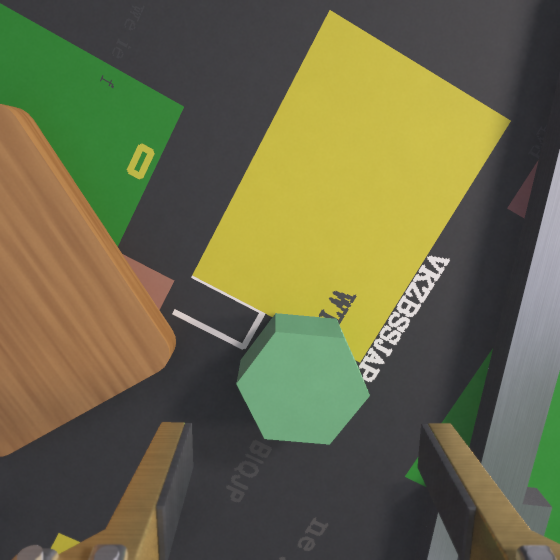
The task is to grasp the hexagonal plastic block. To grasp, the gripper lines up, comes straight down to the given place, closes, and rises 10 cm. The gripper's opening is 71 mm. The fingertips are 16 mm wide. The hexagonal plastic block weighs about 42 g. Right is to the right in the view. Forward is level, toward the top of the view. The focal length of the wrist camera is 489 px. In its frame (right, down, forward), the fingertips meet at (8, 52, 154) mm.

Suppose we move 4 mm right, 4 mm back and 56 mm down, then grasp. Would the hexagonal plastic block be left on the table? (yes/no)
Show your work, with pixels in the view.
Open fingertips: (223, 378) and (389, 379)
Their height above the table: 12 mm
Way in: clear.
The fingers overlap it by 13 mm from their tips.
Width at the pads: 53 mm
Once gripped, the pads press on it head-on.
Weight: about 42 g
Center of mass: (301, 376), 1 mm horizontally from the middle of where it's gripped
The pads can hold that.
Answer: no

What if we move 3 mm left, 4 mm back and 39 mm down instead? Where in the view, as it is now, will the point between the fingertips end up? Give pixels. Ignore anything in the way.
(291, 398)

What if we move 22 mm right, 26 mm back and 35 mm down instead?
(356, 452)
